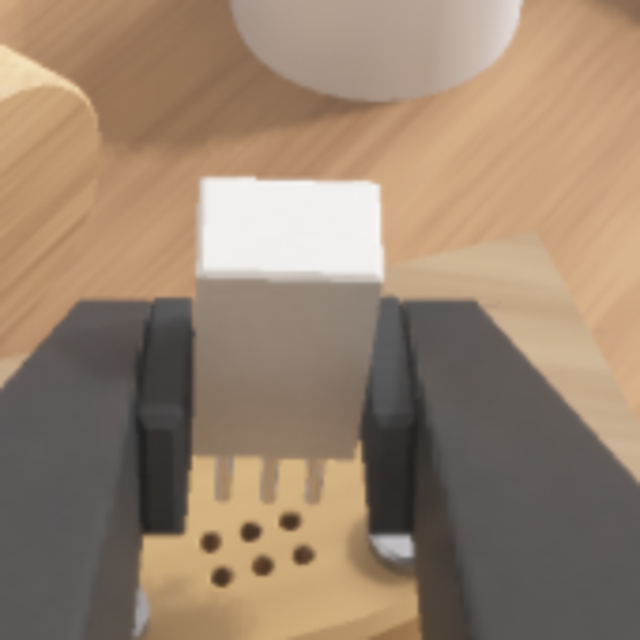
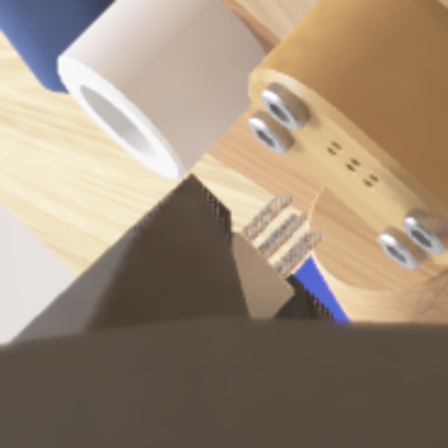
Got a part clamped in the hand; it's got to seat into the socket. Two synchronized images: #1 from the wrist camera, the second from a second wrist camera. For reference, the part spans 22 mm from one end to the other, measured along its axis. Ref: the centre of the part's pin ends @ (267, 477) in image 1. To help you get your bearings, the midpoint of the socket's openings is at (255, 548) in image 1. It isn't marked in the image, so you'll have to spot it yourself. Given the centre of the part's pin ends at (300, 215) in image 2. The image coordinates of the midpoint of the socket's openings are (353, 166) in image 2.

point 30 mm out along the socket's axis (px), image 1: (248, 214)
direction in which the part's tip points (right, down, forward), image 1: [-0.05, 0.59, 0.81]
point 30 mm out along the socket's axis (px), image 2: (160, 382)
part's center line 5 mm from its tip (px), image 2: (267, 249)
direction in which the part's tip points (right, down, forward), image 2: [0.67, -0.69, 0.27]
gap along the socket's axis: 7.9 mm
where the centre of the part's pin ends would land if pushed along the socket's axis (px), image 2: (349, 160)
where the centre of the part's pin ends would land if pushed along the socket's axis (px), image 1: (268, 550)
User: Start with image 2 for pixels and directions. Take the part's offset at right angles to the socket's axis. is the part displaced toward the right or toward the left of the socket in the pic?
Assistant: toward the left
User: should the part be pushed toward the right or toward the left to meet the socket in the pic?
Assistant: toward the right
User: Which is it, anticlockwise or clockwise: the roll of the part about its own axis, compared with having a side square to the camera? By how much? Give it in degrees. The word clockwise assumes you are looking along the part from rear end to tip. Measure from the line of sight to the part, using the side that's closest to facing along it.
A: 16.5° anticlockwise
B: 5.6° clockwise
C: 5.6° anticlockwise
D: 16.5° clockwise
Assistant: D
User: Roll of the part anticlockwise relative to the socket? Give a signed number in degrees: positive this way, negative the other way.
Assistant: -17.2
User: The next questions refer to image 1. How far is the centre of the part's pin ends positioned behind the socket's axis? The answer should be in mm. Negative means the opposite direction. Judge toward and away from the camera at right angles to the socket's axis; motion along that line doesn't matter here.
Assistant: -0.2
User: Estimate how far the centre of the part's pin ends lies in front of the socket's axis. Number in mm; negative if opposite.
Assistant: 0.2
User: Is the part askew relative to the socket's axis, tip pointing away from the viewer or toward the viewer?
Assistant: away
